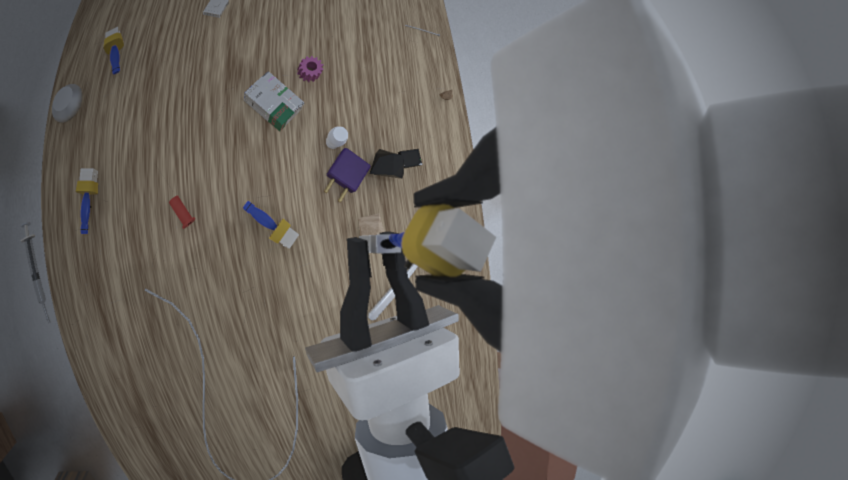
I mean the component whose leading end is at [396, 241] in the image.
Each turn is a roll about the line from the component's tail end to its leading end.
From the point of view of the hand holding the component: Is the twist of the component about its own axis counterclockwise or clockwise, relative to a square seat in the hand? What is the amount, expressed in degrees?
Clockwise, 32°

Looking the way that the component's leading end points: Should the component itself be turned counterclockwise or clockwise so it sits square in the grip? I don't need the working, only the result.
Counterclockwise

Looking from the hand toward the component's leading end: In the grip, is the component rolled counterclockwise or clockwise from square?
Clockwise
